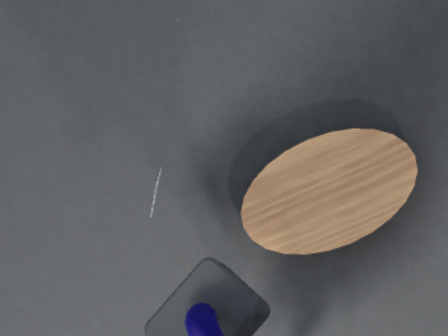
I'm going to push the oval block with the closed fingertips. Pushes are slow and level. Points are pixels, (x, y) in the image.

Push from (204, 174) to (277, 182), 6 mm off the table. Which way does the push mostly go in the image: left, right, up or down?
right

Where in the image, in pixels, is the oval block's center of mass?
(329, 191)

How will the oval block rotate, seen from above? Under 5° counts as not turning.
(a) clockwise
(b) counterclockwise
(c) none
c
